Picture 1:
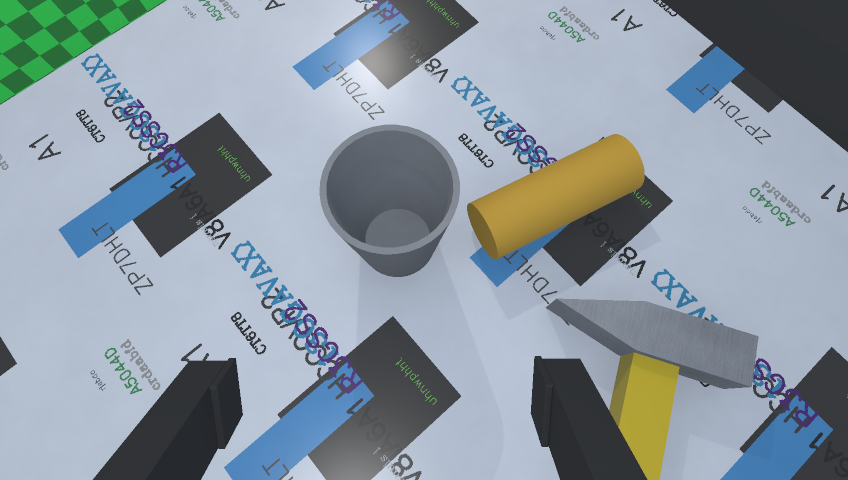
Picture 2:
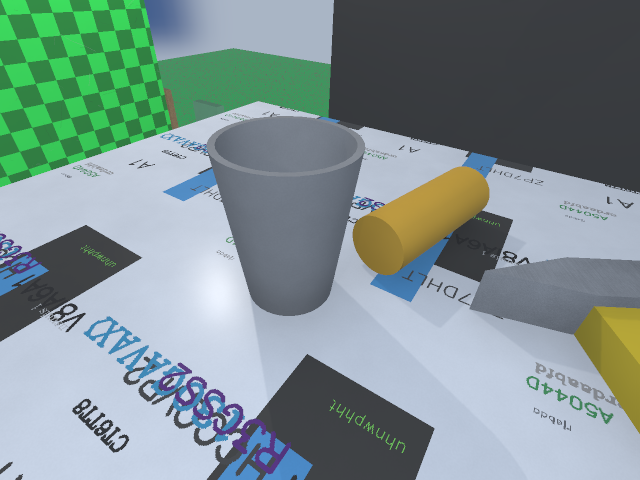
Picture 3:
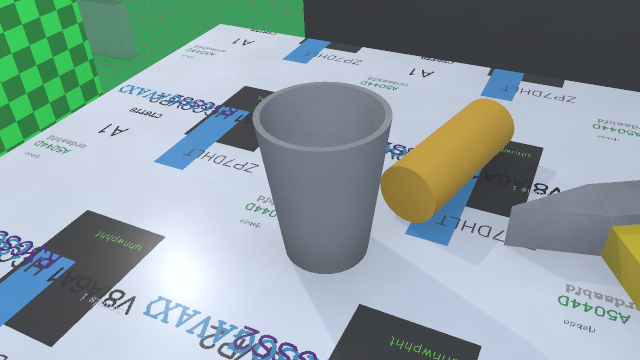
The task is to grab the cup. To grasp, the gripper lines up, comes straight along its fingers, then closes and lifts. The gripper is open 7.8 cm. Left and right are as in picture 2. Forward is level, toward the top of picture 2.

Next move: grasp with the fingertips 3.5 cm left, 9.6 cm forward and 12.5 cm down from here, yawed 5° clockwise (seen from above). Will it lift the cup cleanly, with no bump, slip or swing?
Yes.
